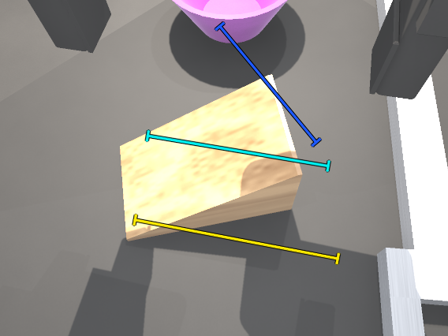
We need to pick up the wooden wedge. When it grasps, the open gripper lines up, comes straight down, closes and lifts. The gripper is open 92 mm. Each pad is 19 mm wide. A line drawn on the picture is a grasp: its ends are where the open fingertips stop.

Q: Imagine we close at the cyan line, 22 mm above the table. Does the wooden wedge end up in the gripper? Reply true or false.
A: false
